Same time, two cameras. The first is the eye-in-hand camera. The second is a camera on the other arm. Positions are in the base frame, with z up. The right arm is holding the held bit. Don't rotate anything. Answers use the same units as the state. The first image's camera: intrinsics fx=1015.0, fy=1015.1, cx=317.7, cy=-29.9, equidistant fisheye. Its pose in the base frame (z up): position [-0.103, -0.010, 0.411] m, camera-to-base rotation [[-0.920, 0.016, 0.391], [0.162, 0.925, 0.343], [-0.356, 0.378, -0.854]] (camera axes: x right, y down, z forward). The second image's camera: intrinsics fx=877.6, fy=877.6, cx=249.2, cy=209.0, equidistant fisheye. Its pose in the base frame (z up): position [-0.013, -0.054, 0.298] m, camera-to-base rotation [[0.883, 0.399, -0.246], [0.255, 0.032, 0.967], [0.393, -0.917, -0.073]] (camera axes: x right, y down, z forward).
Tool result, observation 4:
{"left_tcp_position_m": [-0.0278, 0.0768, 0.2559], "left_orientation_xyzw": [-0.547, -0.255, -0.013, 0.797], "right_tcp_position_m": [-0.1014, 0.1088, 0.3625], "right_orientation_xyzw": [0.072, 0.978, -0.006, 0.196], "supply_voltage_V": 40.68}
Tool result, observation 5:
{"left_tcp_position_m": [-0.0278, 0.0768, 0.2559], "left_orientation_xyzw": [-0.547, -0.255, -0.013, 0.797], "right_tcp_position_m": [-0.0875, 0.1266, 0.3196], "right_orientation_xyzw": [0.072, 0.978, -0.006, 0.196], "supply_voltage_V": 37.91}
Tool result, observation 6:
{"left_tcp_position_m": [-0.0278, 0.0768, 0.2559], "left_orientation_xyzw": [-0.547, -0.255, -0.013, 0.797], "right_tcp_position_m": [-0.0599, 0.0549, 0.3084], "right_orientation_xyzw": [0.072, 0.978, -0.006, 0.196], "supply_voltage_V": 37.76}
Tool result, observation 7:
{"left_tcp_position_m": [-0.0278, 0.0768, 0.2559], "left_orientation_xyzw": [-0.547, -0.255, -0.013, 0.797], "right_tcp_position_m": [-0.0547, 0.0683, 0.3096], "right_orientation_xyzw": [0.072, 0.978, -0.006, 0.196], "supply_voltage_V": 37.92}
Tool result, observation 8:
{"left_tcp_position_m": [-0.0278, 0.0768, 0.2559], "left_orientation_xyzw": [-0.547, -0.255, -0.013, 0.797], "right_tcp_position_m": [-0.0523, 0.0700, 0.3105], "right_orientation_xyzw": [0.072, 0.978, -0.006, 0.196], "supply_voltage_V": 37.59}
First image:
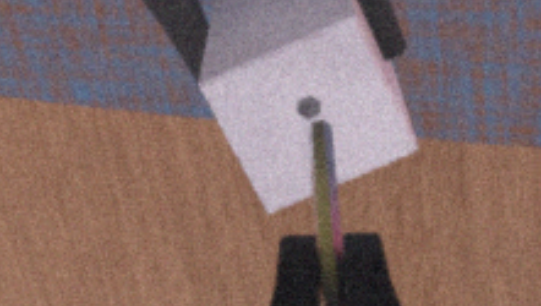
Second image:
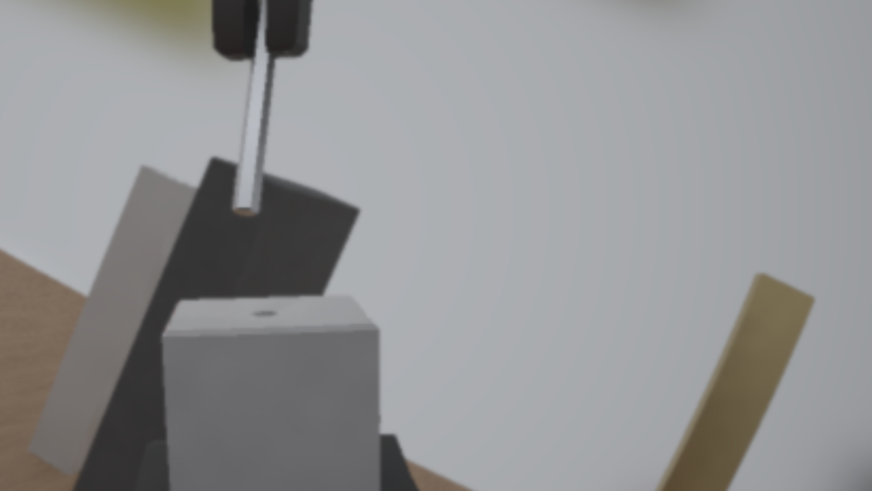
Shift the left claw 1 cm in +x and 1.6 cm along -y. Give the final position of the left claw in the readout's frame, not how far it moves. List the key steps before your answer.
Now at [-0.0278, 0.0768, 0.2559]
Move by [0.0100, -0.0160, 0.0000]
x: -0.0278 + 0.0100 = -0.0178
y: 0.0768 - 0.0160 = 0.0608
z: 0.2559 + 0.0000 = 0.2559
So: [-0.0178, 0.0608, 0.2559]
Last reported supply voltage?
37.59 V
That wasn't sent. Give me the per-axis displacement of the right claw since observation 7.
[0.0024, 0.0017, 0.0009]
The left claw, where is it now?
[-0.0278, 0.0768, 0.2559]
